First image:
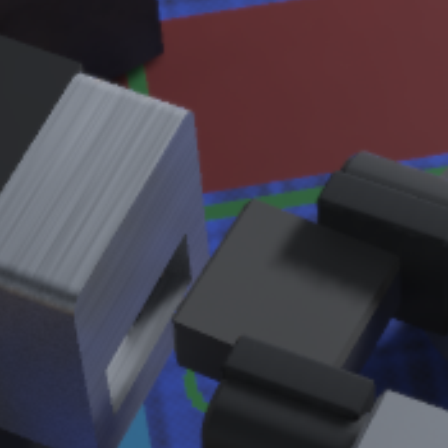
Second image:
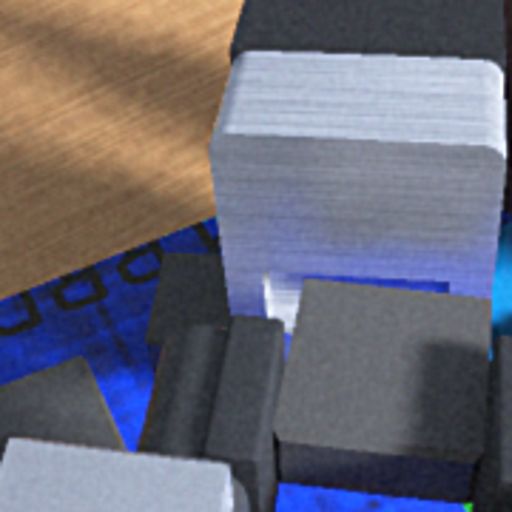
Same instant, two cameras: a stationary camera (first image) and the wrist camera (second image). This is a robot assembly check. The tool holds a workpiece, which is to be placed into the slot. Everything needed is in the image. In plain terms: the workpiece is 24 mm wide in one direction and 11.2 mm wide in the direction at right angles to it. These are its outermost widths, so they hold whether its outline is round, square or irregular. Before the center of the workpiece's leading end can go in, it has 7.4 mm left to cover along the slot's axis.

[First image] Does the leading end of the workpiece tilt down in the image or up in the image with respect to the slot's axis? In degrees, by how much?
Up, 2°
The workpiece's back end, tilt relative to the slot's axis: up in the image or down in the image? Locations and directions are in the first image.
Down
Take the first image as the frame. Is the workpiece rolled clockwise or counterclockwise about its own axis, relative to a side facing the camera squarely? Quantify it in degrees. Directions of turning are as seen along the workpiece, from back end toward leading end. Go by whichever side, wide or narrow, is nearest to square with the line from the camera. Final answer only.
Clockwise, 31°
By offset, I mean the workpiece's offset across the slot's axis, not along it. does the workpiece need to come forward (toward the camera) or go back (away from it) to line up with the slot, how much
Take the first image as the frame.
back, 4 mm
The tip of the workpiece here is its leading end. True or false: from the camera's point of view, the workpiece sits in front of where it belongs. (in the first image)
True
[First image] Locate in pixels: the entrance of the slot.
(150, 323)
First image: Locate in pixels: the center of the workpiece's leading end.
(210, 278)
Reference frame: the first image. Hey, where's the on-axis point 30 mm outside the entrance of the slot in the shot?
(338, 393)
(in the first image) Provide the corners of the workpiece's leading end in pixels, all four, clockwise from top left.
(244, 204), (246, 241), (174, 354), (171, 317)
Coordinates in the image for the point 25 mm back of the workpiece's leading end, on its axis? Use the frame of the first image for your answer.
(366, 342)
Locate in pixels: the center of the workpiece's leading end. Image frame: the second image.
(396, 311)
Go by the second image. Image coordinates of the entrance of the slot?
(356, 308)
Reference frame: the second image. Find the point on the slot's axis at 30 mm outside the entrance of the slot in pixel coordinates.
(336, 489)
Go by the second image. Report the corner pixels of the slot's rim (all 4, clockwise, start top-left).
(262, 271), (450, 281), (445, 342), (268, 332)
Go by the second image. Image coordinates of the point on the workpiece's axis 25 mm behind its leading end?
(374, 473)
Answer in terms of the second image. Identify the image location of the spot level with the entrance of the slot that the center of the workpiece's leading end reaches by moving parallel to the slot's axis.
(399, 270)
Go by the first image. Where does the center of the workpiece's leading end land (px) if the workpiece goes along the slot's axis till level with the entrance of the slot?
(164, 262)
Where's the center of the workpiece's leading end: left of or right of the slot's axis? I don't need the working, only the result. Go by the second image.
Right
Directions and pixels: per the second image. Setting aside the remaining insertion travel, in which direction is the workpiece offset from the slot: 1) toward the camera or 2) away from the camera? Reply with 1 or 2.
1
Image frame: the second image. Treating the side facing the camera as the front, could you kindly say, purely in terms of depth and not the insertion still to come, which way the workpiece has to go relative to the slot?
Toward the back
